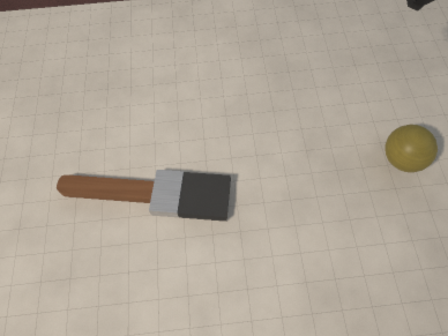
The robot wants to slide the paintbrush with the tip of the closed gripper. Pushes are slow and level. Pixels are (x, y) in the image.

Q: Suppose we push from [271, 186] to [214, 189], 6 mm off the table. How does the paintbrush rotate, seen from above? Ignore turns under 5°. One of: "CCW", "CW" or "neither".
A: neither
